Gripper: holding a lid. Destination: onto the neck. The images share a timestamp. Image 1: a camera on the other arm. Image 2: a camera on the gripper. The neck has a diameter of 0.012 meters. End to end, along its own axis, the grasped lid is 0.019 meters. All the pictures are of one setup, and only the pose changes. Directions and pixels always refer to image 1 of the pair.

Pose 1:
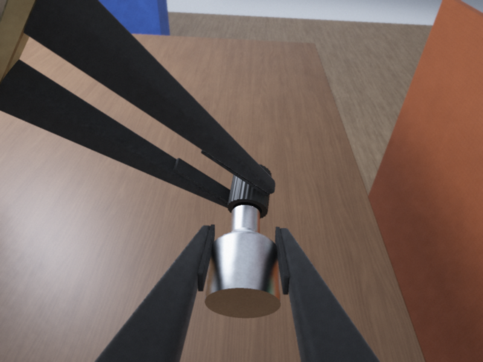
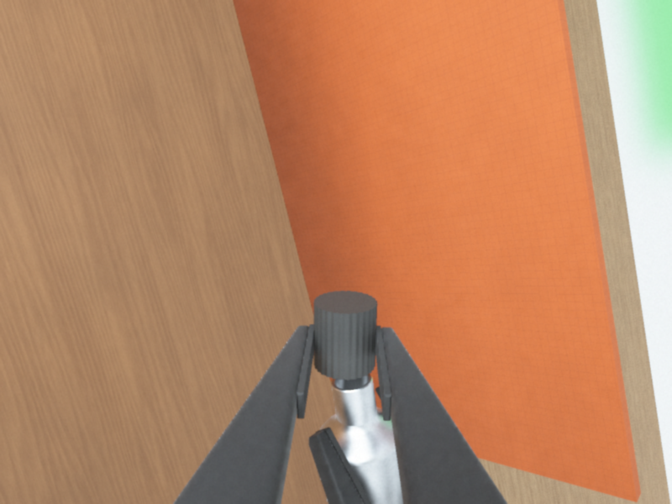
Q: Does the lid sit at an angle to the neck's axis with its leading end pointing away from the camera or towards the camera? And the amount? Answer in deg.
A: Away, 7°

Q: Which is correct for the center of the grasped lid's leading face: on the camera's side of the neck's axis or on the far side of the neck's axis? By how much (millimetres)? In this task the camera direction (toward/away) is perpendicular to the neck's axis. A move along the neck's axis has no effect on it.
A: Far side, 2.7 mm

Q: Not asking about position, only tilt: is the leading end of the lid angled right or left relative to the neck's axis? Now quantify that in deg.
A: Left, 6°

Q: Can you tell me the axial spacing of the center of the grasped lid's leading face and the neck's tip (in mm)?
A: 4.0 mm

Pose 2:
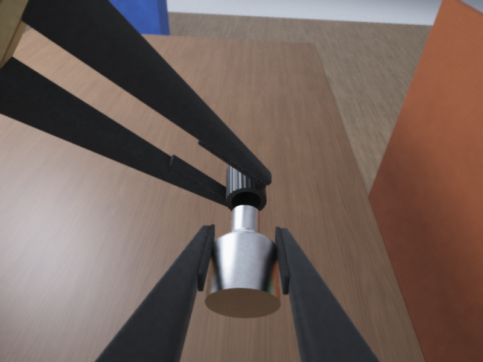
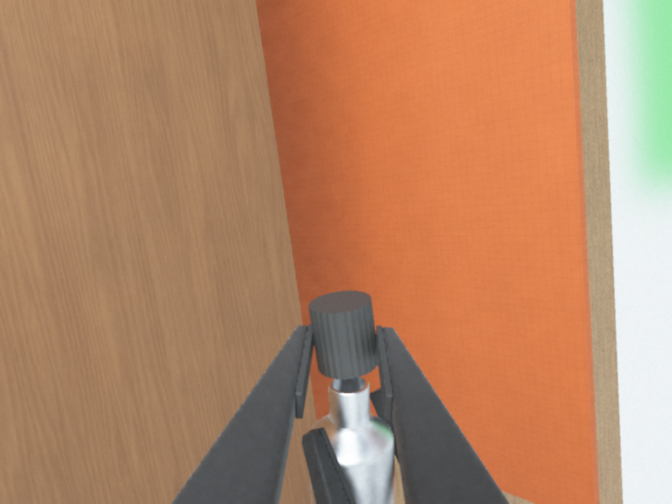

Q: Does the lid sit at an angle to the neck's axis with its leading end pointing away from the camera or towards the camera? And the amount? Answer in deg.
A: Towards, 4°

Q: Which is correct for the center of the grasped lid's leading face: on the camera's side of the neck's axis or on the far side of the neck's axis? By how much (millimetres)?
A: 0.0 mm

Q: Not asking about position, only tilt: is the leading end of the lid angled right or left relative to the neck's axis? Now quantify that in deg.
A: Right, 3°

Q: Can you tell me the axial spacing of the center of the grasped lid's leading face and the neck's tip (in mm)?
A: 6.2 mm

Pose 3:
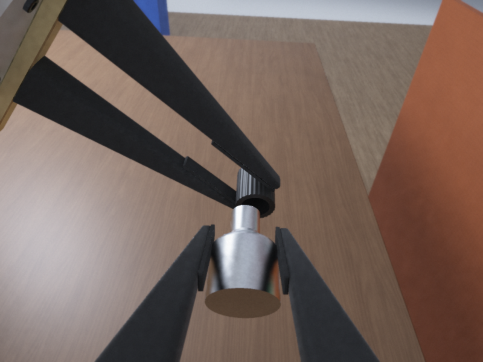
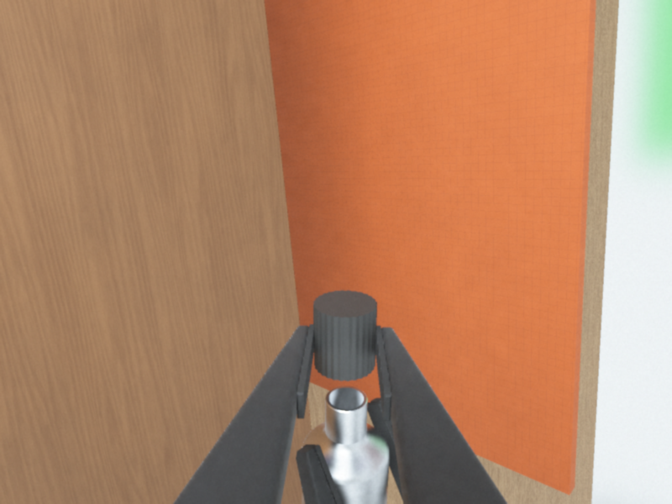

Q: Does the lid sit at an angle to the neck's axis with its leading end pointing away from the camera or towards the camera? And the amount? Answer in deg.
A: Towards, 1°

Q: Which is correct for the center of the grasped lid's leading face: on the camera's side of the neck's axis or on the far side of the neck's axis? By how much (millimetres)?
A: Far side, 4.8 mm

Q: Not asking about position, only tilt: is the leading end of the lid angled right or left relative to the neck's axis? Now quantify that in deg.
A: 0°

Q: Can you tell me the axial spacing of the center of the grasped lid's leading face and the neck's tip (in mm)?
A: 7.3 mm

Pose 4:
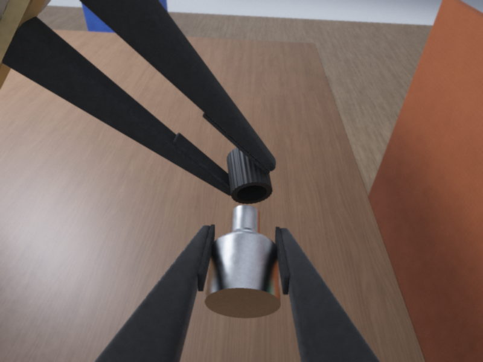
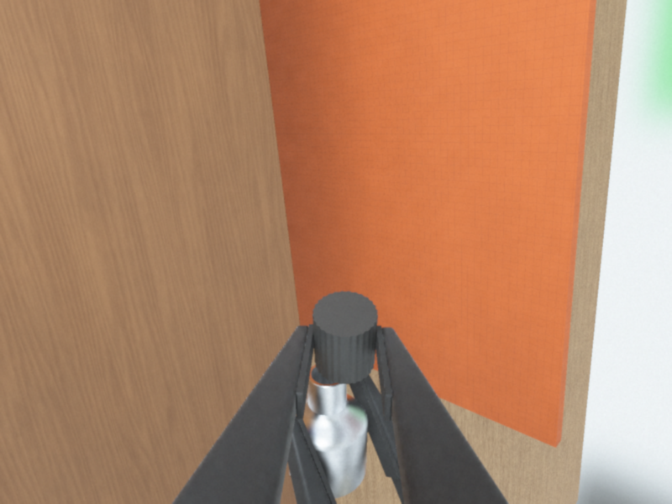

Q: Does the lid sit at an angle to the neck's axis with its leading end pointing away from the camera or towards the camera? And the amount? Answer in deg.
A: Away, 8°

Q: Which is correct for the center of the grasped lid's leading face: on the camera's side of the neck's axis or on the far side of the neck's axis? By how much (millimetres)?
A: Camera's side, 5.1 mm

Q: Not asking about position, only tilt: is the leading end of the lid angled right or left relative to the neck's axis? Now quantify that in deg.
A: Right, 9°

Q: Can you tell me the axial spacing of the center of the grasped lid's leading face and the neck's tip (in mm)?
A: 6.7 mm
